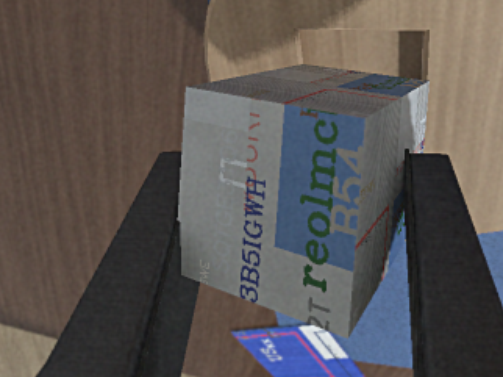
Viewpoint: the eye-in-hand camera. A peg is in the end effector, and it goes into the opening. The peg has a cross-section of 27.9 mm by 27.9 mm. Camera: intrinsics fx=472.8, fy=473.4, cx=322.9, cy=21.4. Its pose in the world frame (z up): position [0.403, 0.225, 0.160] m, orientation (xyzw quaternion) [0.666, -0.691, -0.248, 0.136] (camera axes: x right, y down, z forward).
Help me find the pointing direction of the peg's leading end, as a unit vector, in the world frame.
[-0.50, -0.26, -0.83]

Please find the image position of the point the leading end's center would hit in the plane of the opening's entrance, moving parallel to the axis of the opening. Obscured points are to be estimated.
[363, 87]

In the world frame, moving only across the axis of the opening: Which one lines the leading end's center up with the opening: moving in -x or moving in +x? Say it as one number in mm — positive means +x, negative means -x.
2

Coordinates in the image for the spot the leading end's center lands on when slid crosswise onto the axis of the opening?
[356, 132]

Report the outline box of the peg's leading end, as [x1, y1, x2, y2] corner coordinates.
[294, 63, 429, 219]

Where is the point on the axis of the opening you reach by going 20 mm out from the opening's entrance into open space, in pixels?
[355, 144]

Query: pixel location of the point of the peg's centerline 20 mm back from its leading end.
[317, 164]

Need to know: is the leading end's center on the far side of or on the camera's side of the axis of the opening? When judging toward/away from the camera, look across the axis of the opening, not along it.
far side

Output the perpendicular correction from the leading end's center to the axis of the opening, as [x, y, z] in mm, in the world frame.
[1.5, 0.1, 0.0]

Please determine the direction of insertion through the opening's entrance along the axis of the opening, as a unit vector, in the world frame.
[0.00, 0.00, -1.00]

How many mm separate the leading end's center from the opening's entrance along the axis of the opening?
17 mm

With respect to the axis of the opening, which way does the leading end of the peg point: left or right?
right

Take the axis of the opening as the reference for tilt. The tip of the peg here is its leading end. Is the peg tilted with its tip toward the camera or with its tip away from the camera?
It's tilted 29° with its tip away from the camera.

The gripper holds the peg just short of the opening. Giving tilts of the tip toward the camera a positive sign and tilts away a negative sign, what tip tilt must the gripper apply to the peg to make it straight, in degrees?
+29°

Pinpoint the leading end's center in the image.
[357, 137]

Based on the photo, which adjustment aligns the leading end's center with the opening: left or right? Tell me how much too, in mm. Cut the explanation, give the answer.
0 mm

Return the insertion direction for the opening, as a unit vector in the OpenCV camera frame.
[0.14, -0.52, 0.84]

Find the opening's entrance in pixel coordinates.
[362, 82]
